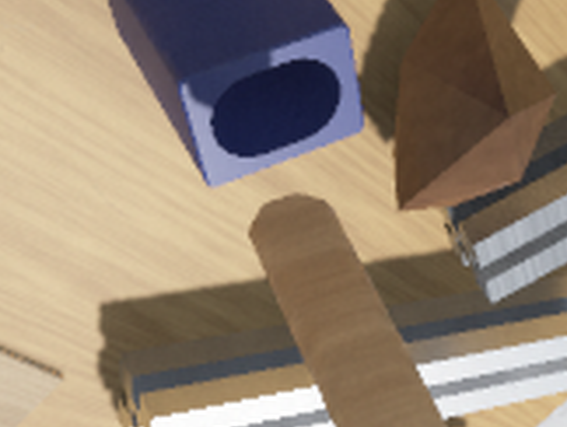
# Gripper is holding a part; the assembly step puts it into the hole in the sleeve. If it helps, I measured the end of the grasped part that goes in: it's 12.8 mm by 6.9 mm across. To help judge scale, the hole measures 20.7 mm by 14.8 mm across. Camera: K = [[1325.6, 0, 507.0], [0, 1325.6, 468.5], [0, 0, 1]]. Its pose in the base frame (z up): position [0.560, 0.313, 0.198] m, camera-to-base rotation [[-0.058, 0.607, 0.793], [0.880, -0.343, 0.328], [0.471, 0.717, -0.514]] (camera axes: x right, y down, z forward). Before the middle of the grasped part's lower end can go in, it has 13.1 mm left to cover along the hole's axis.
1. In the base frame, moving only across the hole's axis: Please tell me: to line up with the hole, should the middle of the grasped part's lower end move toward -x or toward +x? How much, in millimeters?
-x, 7 mm

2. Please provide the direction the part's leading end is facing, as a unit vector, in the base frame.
[0.09, 0.10, -0.99]

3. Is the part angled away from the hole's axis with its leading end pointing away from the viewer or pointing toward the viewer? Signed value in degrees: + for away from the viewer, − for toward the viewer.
7.0

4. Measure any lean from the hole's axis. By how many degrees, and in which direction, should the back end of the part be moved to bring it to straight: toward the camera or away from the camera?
7.0°, away from the camera

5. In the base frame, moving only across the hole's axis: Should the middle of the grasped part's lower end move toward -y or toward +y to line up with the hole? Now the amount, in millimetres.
+y, 5 mm

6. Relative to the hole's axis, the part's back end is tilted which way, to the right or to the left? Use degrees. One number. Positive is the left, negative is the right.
3.6

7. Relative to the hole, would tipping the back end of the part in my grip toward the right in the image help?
Yes

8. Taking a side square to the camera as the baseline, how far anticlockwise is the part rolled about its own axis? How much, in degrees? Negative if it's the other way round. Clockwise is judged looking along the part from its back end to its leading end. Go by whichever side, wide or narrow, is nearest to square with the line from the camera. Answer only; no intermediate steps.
-10.1

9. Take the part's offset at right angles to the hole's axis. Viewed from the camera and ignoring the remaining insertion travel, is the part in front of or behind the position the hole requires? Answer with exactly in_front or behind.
behind

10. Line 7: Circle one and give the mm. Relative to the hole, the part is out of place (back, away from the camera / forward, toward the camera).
Back, away from the camera, 5 mm
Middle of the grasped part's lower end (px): [284, 208]
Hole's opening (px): [277, 108]
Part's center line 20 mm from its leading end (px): [324, 291]
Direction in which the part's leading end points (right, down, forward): [-0.38, -0.69, 0.61]
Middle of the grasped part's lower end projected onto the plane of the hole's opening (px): [251, 155]
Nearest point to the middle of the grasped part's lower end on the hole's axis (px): [311, 161]
